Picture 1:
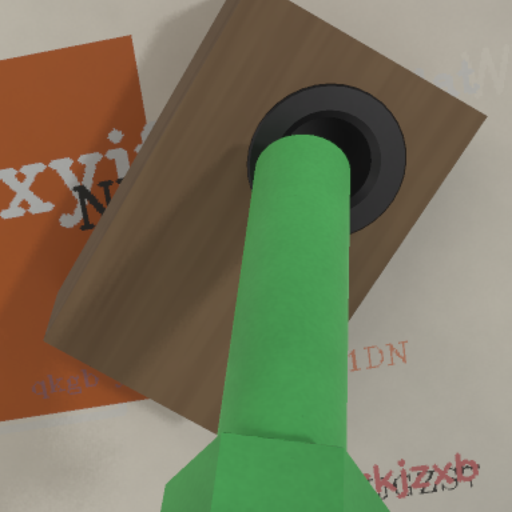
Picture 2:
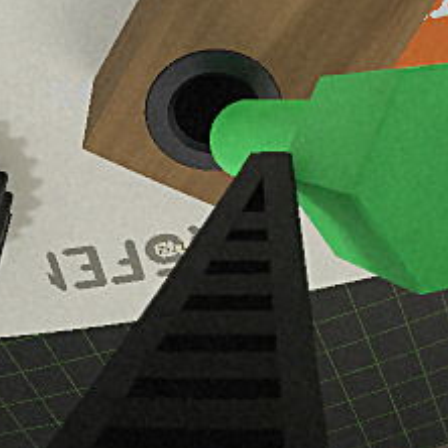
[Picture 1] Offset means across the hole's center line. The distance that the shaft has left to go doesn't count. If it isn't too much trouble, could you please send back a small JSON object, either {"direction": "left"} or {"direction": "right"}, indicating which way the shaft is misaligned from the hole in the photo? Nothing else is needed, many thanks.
{"direction": "left"}
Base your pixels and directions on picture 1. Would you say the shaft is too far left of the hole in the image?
Yes
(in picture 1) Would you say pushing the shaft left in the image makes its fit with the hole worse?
Yes
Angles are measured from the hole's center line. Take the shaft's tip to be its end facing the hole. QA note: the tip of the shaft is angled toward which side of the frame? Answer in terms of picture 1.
Right
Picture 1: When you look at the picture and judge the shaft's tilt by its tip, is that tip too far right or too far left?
The tip is too far right.
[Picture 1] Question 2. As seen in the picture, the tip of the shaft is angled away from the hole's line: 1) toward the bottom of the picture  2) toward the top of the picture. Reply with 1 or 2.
2
